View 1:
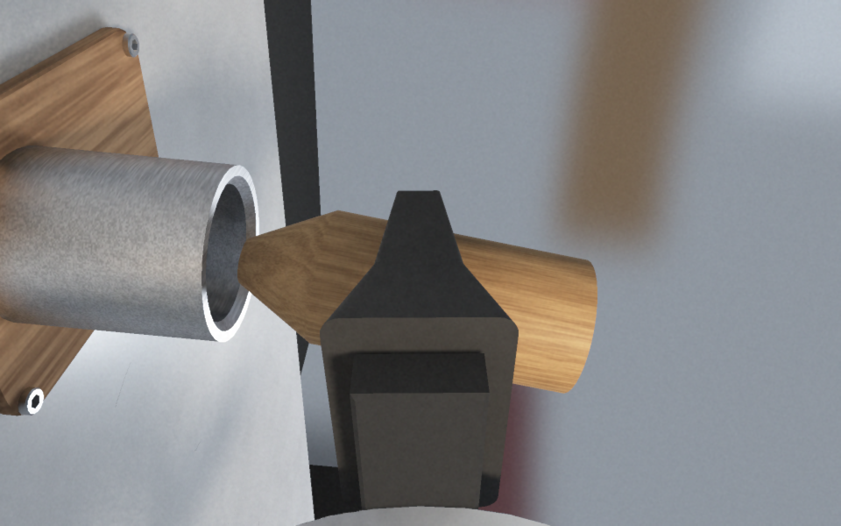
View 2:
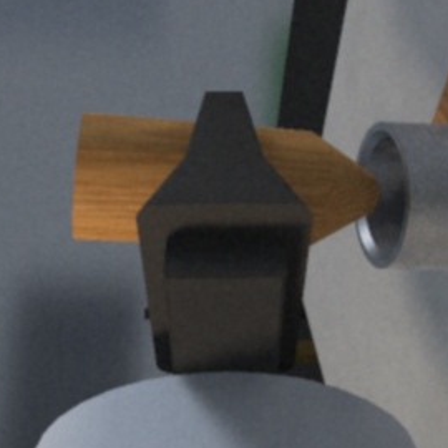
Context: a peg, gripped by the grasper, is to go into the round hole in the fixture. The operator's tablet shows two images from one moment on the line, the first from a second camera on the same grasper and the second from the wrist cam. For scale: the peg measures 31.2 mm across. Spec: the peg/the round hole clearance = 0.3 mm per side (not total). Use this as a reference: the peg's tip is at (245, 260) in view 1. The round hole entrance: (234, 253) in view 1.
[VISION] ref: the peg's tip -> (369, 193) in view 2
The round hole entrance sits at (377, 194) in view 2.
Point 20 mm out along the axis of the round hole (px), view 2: (306, 192)
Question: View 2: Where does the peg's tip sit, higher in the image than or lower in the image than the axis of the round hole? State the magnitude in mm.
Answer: 0 mm
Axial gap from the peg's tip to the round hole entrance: 3 mm
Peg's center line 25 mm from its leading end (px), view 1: (352, 282)
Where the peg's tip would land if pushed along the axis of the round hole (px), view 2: (379, 193)
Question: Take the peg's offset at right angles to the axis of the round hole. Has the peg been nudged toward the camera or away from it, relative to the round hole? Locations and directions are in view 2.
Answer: Toward it
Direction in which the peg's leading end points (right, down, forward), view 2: [0.98, 0.07, 0.19]
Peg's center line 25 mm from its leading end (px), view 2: (282, 187)
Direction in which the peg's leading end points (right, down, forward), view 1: [-0.98, -0.20, -0.02]
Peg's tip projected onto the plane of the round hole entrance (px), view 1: (233, 259)
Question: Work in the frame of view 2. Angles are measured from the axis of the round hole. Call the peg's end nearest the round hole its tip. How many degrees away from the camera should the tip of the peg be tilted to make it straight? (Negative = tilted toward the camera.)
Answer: -6°
